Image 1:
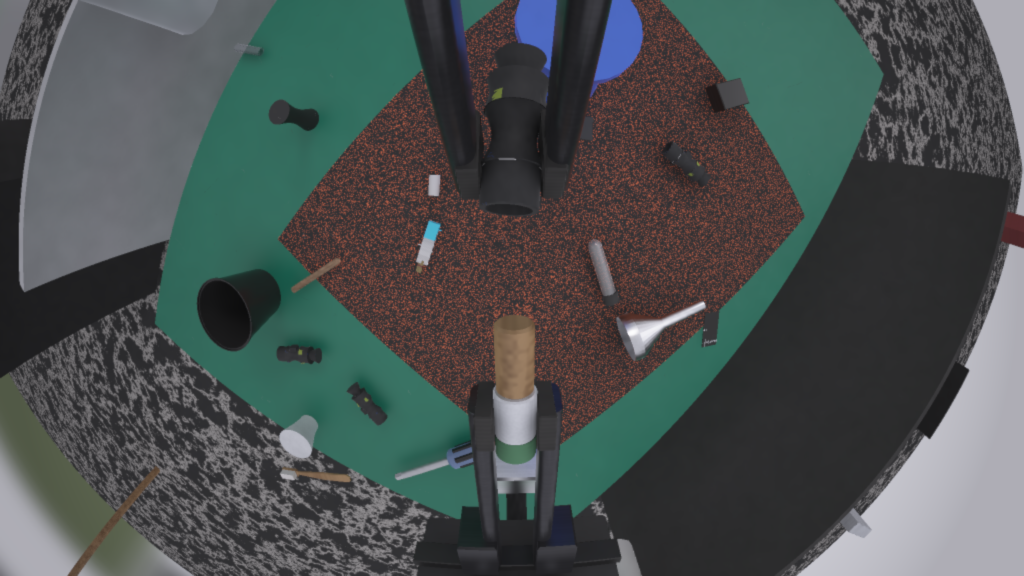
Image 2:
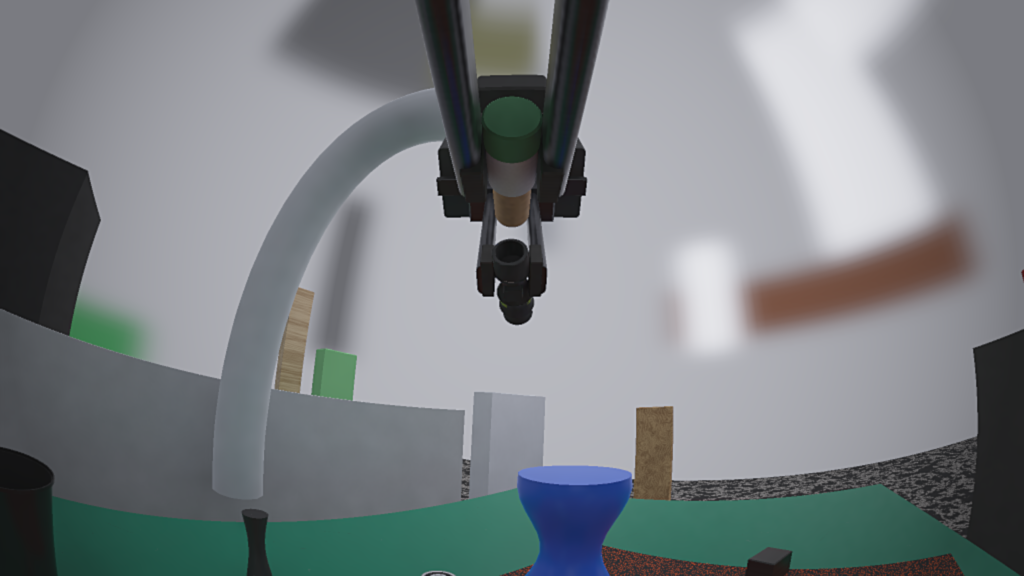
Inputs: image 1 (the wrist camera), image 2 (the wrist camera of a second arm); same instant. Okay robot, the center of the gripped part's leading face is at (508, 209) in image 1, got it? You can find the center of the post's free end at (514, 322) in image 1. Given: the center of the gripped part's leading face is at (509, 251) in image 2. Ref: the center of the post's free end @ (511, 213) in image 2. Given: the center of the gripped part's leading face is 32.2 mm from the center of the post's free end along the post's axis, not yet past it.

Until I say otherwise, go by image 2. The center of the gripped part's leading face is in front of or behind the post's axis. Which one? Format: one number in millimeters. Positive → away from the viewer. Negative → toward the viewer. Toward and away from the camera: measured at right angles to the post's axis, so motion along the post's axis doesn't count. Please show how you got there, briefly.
Image 2: leading end at (509, 251), post at (511, 213)
Image 1: leading end at (508, 209), post at (514, 322)
Let g be the gap along the axis, d the offset away from image 2's camera, and s the offset to the right in image 2
s ≈ -1.0 mm
In image 2 it looks 16.7 mm out along the axis: 0.46 g - 0.89 d - 0.01 s = 16.7
In image 1 it looks 30.1 mm out along the axis: 0.9 g - 0.43 d = 30.1
Solving: g = 32.5 mm, d = -1.9 mm
=> -1.9
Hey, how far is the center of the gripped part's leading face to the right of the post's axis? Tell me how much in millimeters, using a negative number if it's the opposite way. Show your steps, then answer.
Leading end at (509, 251), post at (511, 213)
Gap along the axis ≈ 32.2 mm
Pushed straight on, it lands at (509, 219)
Its miss has a component of 2.8 px to the left
Scale that way ≈ 2.78 px/mm
Offset = 2.8 / 2.78 = 1.0 mm
=> -1.0
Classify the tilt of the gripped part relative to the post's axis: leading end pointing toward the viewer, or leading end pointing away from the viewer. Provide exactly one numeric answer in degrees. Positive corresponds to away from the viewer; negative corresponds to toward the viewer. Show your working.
Leading end at (509, 251)
30 mm back along its center line: (515, 291)
If it were straight, that would be at (510, 272)
The difference has a component of 20.0 px toward the viewer
At about 1.88 px/mm, that's 20.0 / 1.88 = 10.6 mm
Its back end leans asin(10.6 / 30) = 21° that way, so its leading end points away from the viewer
=> 21
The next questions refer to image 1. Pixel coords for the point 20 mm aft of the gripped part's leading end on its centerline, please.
(513, 142)
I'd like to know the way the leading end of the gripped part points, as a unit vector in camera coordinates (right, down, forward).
[-0.07, 1.00, -0.02]
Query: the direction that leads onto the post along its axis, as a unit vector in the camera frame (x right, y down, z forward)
[0.02, 0.94, 0.34]
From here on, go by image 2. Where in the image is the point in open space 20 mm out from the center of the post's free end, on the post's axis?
(511, 235)
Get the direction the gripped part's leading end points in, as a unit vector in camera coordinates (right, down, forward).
[-0.08, -0.59, -0.80]
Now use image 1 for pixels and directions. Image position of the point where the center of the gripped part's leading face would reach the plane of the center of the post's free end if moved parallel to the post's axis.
(510, 319)
